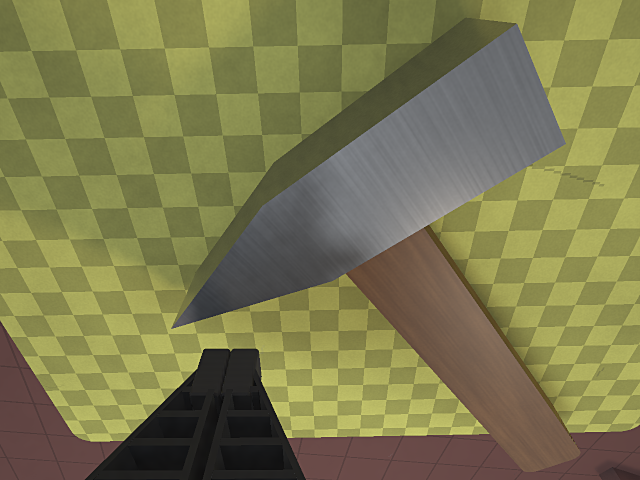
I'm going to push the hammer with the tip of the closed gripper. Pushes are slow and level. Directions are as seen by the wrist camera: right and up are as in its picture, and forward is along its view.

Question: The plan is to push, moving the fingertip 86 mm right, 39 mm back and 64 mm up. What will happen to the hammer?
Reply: It slides along with almost no turn.

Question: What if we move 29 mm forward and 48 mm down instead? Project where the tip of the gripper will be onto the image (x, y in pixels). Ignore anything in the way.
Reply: (249, 458)

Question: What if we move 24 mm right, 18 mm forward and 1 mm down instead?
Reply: (309, 351)

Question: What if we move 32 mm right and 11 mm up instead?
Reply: (330, 329)

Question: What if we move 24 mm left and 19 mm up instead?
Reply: (159, 305)

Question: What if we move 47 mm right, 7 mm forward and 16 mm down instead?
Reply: (371, 403)
